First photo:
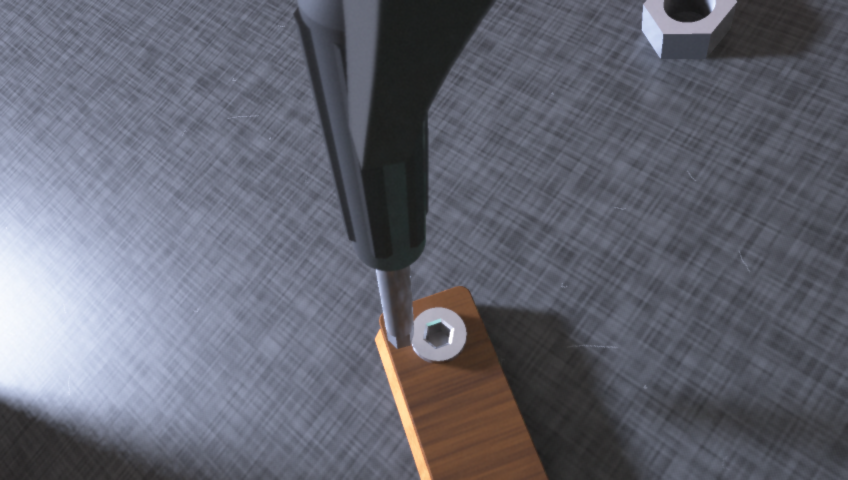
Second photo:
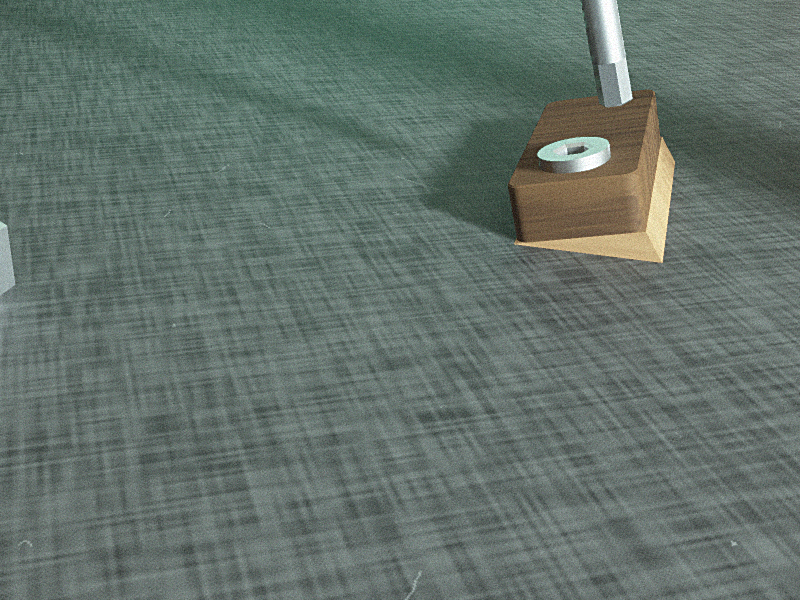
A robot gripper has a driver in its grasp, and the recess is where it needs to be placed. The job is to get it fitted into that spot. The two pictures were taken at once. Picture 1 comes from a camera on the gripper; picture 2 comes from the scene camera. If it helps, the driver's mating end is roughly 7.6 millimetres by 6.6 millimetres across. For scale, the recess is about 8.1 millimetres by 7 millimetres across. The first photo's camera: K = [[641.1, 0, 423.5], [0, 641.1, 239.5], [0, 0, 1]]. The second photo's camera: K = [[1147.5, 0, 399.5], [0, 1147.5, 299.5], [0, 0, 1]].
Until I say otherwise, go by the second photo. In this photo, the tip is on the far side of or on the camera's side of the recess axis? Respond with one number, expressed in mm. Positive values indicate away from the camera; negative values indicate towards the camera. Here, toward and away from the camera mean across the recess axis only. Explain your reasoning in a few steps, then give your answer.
The second photo: tip at [616, 102], recess at [573, 148]
The first photo: tip at [401, 337], recess at [438, 333]
Let g be the gap along the axis, d the offset away from the second photo's camera, and s the offset to the right in the second photo
s ≈ 11.0 mm
In the second photo it looks 8.6 mm out along the axis: 0.95 g + 0.3 d - 0.01 s = 8.6
In the first photo it looks -0.2 mm out along the axis: 0.33 g - 0.86 d - 0.38 s = -0.2
Solving: g = 9.5 mm, d = -1.0 mm
Answer: -1.0

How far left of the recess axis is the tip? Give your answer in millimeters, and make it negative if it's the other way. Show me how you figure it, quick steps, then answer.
Tip at [616, 102], recess at [573, 148]
Gap along the axis ≈ 9.4 mm
Pushed straight in, it lands at [621, 142]
Its miss has a component of 48.5 px right
Scale that way ≈ 4.42 px/mm
Offset = 48.5 / 4.42 = 11.0 mm
Answer: -11.0
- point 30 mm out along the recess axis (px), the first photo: [435, 294]
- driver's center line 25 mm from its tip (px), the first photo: [397, 302]
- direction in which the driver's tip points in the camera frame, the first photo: [0.01, 0.48, 0.88]
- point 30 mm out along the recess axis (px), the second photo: [554, 19]
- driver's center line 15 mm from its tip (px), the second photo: [604, 37]
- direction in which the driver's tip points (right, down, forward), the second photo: [0.24, 0.89, 0.38]
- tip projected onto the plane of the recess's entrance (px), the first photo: [403, 347]

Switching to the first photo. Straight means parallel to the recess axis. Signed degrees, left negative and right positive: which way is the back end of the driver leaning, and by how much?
+2°

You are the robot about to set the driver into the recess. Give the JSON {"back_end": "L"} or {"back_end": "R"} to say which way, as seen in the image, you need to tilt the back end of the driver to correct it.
{"back_end": "L"}
